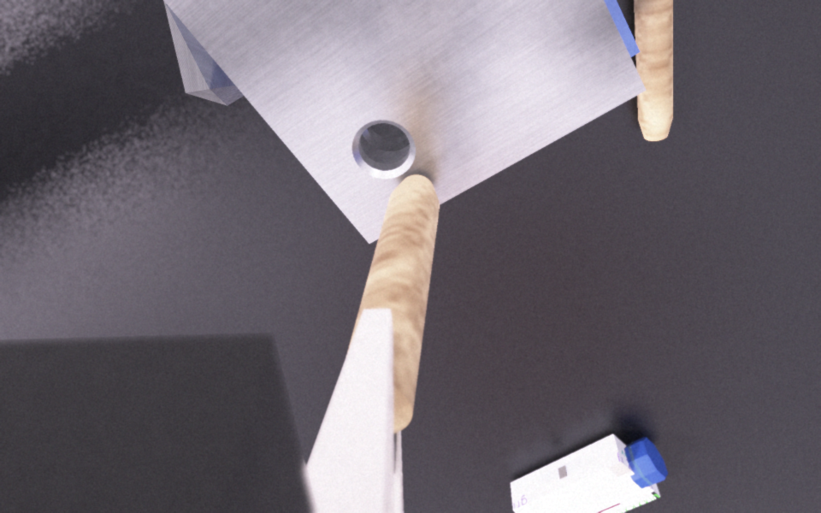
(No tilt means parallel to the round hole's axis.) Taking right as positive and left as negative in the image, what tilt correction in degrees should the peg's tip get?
-3°
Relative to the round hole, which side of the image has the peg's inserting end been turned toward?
Right
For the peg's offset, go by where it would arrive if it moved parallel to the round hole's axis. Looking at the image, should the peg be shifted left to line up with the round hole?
Yes
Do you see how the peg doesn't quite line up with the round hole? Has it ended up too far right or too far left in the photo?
It's ended up too far right.
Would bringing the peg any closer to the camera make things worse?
No
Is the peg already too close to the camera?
No
